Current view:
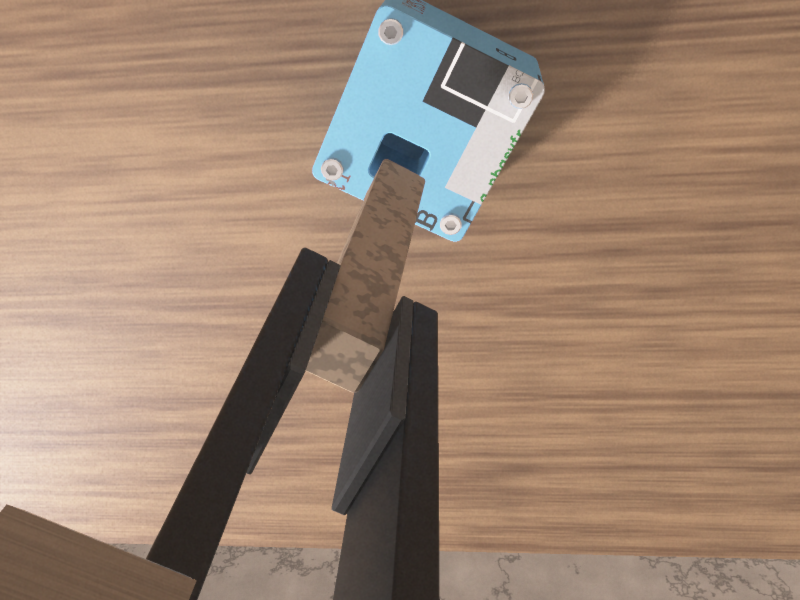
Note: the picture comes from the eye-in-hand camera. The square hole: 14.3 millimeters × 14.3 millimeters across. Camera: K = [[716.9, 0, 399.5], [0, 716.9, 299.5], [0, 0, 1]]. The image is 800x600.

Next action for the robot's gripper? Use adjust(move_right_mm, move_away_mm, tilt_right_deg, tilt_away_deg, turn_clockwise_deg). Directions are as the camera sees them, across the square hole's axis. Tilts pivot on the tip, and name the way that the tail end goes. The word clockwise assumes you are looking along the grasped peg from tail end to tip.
adjust(-1.0, 0.0, 1, -1, -2)
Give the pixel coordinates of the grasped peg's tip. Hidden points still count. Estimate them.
(395, 186)
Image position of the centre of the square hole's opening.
(398, 163)
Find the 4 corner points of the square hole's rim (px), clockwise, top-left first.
(386, 130), (431, 152), (410, 194), (366, 173)
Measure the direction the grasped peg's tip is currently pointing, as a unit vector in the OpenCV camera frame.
[0.12, -0.51, 0.85]
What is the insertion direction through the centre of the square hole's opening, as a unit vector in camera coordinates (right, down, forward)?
[0.10, -0.51, 0.85]
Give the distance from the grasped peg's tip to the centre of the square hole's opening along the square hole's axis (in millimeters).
17.5
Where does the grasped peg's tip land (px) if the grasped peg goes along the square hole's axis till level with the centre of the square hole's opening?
(402, 164)
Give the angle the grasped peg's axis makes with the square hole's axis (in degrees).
1
